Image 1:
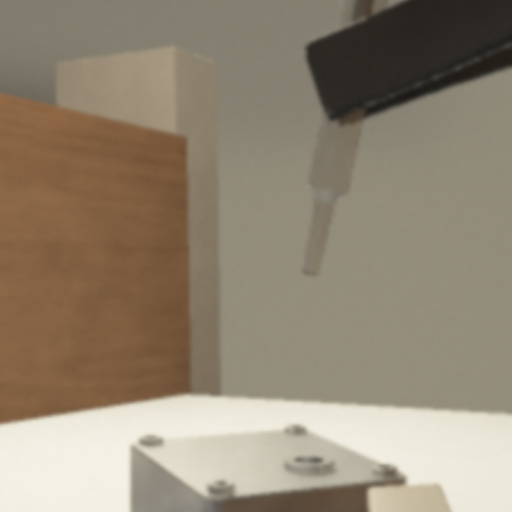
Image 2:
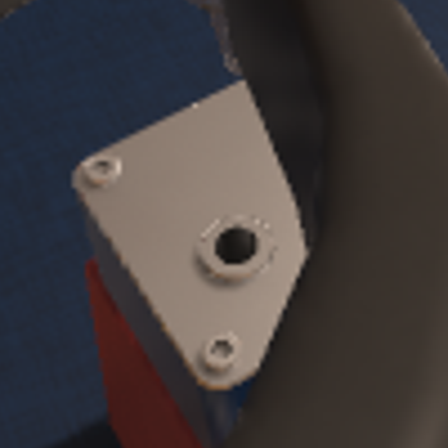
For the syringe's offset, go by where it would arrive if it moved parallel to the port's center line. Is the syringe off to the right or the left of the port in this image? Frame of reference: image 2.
The right

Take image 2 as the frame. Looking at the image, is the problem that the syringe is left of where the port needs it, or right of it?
It's right of it.

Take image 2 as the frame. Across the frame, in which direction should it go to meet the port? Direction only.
left

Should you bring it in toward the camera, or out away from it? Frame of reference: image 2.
In toward the camera

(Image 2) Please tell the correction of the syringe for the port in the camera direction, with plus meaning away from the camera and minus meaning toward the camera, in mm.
-1.1 mm

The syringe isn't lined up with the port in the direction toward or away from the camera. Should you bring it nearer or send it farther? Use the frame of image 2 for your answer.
Nearer
